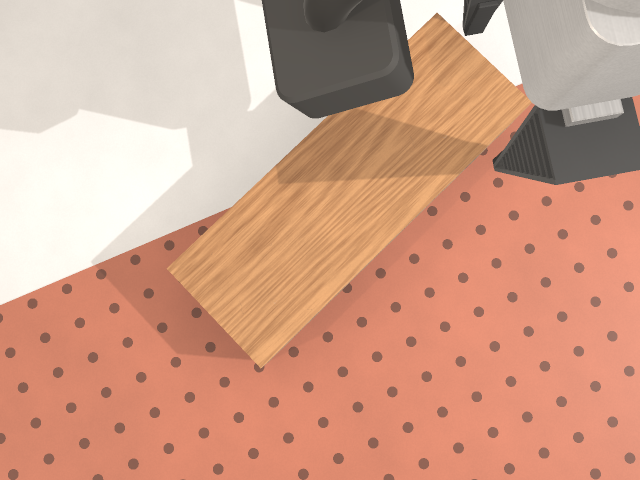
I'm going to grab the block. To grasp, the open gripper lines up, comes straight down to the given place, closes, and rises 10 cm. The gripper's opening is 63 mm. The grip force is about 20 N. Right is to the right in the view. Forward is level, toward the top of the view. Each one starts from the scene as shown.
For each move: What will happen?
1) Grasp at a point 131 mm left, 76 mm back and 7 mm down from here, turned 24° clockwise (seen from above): It slips out as the fingers close.
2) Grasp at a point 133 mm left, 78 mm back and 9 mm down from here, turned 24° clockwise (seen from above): It slips out as the fingers close.
